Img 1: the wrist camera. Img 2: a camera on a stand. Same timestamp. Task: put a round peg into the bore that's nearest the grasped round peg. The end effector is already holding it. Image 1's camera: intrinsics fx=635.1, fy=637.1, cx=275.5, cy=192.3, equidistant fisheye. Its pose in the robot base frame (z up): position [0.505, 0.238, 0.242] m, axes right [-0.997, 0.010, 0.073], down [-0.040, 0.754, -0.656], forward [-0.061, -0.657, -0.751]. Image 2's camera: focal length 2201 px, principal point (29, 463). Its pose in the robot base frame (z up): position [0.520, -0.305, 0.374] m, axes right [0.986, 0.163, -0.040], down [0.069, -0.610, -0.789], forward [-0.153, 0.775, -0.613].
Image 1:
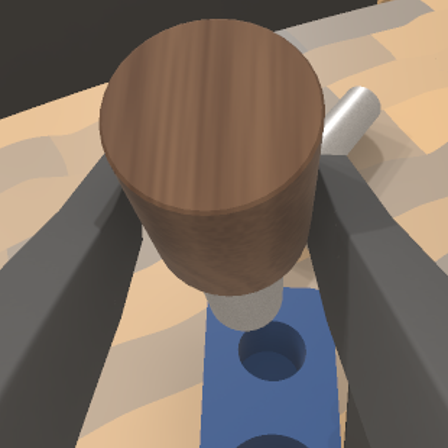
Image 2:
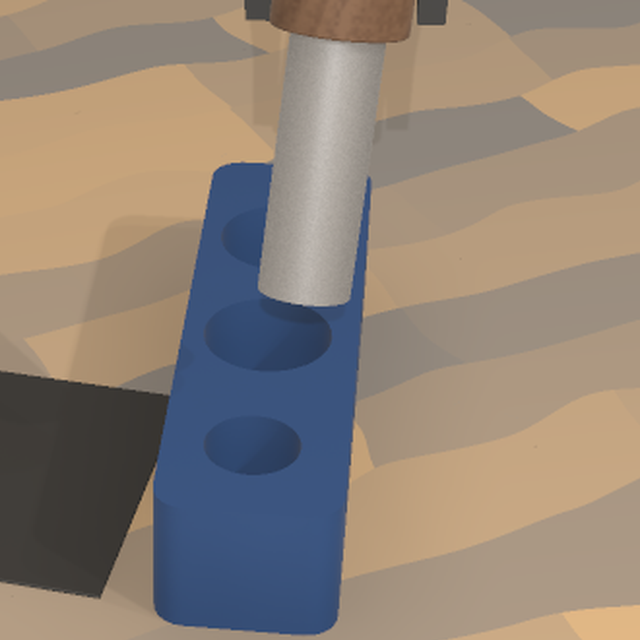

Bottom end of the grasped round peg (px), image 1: (245, 294)
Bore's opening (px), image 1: (272, 350)
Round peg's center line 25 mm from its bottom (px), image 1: (240, 271)
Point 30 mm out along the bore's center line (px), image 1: (278, 307)
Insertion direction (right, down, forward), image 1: [-0.07, 0.66, 0.75]
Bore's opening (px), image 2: (252, 444)
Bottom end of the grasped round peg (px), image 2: (303, 292)
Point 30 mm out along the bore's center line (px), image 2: (255, 346)
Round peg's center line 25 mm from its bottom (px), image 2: (317, 190)
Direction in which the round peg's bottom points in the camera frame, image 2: [-0.08, 0.93, 0.35]
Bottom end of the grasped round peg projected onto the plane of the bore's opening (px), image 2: (297, 438)
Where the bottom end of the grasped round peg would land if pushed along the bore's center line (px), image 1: (241, 359)

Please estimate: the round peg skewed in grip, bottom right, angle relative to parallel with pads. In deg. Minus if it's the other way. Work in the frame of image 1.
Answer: 4.7

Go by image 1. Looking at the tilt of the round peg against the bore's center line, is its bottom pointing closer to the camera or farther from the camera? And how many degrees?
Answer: 18.3 deg farther

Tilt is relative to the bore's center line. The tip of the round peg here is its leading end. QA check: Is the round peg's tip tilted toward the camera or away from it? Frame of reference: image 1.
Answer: The tip is tilted 18.3° away from the camera.

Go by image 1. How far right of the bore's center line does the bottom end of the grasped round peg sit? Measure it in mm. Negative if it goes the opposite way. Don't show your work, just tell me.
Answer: -10.5

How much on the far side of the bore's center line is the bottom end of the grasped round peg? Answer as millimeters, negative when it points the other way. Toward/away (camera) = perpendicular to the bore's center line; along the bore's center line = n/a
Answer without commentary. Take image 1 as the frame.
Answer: -5.0

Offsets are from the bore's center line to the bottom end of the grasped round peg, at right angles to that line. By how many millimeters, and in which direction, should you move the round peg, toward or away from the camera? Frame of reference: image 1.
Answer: 5.0 mm away from the camera

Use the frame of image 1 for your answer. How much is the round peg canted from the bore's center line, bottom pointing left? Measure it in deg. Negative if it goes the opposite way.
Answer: -2.6

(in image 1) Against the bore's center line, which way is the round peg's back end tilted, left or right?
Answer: Left
